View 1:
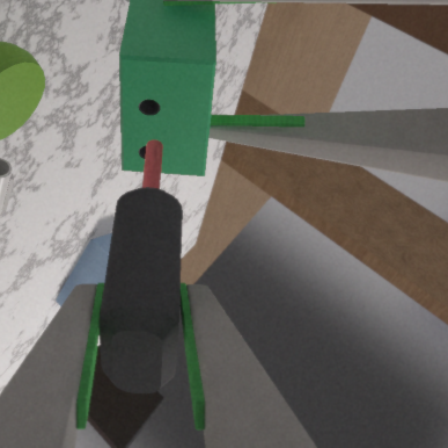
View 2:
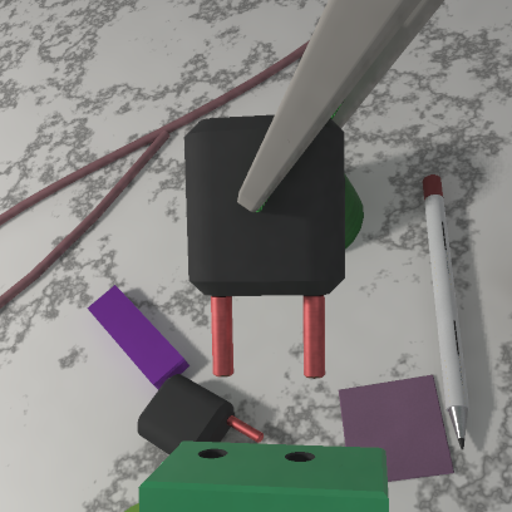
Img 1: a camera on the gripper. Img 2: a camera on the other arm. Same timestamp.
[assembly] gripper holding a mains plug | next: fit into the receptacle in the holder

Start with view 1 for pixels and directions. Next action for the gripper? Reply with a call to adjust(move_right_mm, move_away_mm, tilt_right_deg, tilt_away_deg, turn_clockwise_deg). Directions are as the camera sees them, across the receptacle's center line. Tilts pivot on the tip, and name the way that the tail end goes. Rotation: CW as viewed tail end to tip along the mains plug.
adjust(-2.6, 3.7, 0, 0, 0)
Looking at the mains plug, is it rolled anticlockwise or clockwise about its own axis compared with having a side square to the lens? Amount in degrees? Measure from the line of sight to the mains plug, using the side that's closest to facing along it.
anticlockwise, 2°
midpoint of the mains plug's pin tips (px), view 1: (154, 168)
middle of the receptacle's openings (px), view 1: (149, 130)
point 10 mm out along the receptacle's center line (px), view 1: (146, 155)
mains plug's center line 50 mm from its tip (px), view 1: (137, 357)
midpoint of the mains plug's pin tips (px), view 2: (268, 376)
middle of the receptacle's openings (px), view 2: (255, 455)
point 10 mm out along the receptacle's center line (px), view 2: (254, 409)
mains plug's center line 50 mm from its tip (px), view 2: (263, 126)
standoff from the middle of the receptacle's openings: 17.8 mm
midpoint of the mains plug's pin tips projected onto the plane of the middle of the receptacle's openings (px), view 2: (269, 460)
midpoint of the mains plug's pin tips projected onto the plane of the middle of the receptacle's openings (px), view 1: (158, 123)
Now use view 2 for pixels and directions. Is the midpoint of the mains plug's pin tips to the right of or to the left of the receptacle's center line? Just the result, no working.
right
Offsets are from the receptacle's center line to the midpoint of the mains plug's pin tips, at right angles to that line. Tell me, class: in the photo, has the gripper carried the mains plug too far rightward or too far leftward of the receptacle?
It has carried it too far rightward.
